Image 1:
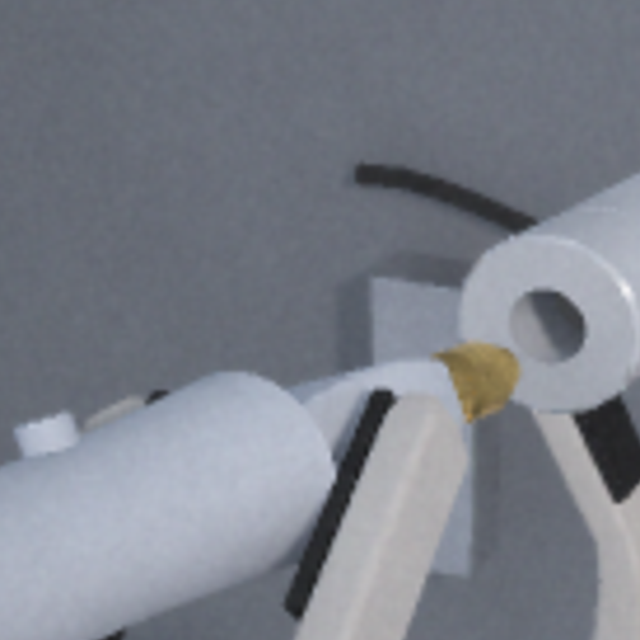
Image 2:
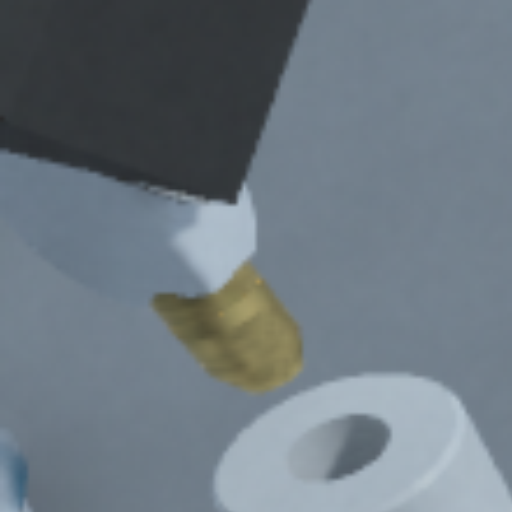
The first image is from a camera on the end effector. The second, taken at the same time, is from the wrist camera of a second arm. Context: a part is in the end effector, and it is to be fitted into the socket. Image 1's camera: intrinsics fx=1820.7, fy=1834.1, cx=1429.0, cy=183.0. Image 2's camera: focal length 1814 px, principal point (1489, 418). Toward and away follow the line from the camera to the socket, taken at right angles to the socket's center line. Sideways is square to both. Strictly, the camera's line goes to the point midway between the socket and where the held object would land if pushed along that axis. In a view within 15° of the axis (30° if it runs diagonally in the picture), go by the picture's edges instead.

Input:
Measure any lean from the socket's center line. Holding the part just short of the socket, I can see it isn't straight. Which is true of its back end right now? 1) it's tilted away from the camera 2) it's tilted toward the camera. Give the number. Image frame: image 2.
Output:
1
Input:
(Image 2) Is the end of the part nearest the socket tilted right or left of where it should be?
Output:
right
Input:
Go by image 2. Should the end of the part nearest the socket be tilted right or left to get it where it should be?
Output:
left
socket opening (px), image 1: (547, 326)
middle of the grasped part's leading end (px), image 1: (501, 368)
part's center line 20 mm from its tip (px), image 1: (262, 466)
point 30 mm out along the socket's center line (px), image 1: (293, 484)
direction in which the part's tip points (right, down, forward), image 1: [0.25, -0.20, 0.95]
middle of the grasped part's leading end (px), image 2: (275, 376)
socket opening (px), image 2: (338, 447)
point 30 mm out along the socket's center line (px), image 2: (68, 13)
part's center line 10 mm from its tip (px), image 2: (160, 233)
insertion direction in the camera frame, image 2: [0.00, 0.72, 0.69]
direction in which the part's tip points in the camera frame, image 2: [0.21, 0.76, 0.62]
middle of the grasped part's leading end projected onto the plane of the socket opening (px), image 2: (327, 457)
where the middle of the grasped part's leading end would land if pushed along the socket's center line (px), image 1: (548, 338)
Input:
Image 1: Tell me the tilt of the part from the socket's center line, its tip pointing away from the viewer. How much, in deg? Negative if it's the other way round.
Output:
-11
